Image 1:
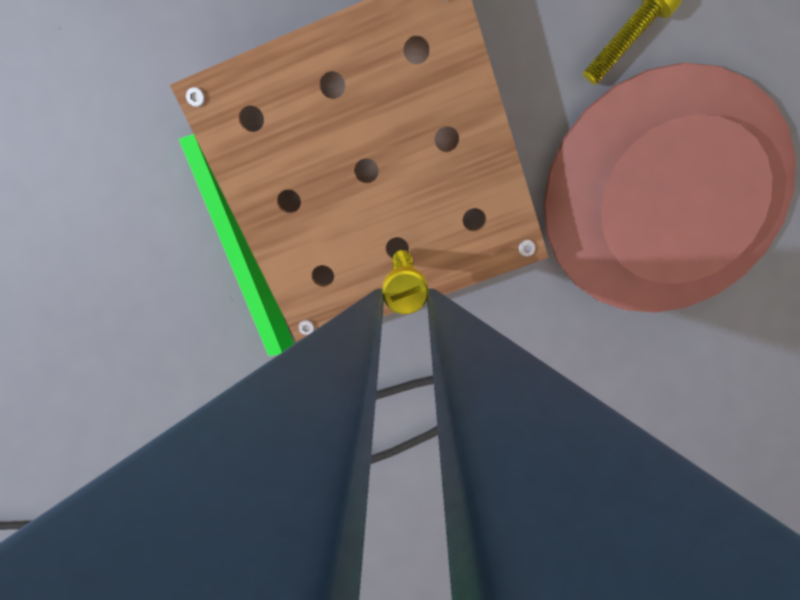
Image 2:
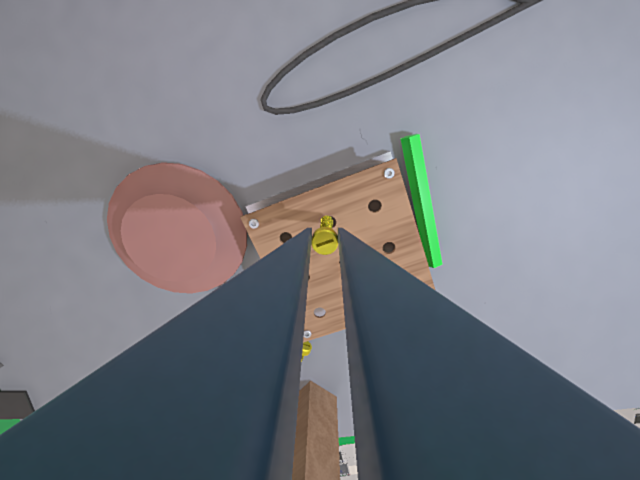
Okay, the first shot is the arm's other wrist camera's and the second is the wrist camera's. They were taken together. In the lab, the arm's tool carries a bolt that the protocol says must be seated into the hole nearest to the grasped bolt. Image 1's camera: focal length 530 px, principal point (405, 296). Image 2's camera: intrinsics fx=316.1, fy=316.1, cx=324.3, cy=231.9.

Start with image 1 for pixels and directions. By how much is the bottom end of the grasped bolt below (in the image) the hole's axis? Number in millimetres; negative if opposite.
2
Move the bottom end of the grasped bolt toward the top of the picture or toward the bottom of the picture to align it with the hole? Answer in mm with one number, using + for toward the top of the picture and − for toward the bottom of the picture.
2
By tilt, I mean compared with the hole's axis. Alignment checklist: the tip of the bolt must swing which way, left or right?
right
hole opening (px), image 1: (397, 248)
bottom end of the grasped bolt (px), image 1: (402, 259)
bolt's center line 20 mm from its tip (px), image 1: (404, 280)
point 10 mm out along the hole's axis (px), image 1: (396, 257)
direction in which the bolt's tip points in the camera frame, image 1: [-0.03, -0.34, 0.94]
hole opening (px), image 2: (329, 222)
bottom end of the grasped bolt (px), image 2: (326, 220)
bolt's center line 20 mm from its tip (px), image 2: (325, 234)
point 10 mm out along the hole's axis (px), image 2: (329, 228)
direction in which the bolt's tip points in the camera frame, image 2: [0.03, -0.34, 0.94]
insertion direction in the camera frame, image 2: [0.00, -0.34, 0.94]
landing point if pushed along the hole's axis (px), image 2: (326, 218)
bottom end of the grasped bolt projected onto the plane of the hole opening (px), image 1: (402, 255)
